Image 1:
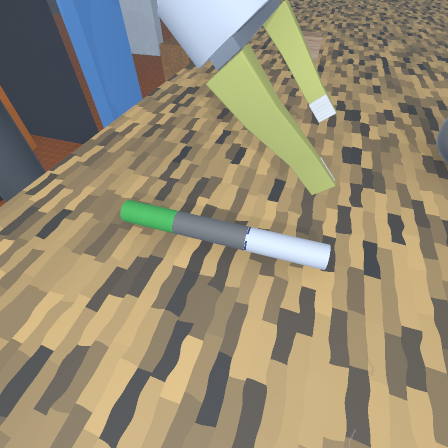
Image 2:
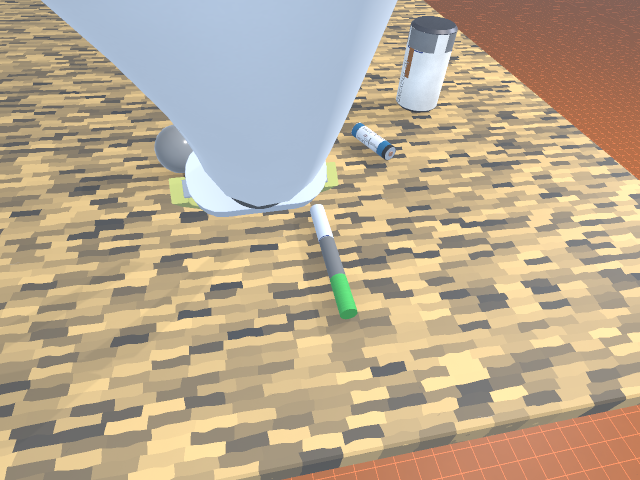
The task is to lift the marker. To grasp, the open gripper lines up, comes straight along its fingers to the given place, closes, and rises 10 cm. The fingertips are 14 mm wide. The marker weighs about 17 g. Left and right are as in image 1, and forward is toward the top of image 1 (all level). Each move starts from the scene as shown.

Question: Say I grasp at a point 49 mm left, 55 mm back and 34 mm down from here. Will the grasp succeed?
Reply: Yes

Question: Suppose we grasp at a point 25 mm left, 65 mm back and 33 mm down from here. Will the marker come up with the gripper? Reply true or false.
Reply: true

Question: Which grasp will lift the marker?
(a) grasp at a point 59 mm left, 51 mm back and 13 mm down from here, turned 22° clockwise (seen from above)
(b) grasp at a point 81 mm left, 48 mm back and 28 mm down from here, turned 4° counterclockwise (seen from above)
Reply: (b)

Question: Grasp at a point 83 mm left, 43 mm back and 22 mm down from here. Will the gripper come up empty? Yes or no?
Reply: Yes

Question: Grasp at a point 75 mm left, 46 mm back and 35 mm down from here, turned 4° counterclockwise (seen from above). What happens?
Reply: It's held firmly, and lifts cleanly.

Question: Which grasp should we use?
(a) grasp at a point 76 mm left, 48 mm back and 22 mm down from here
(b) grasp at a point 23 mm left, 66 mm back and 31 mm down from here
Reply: (b)

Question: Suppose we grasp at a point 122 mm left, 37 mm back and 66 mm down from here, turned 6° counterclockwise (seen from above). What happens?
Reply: A finger hits the table on the way in.

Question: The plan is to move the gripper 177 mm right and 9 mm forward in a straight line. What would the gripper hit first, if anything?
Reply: The ball

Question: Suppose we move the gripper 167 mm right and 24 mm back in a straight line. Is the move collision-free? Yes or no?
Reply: No

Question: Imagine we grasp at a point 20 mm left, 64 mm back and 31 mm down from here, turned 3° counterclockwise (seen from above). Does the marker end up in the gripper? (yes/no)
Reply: yes

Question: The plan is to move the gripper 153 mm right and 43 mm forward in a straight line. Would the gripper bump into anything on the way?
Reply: No.
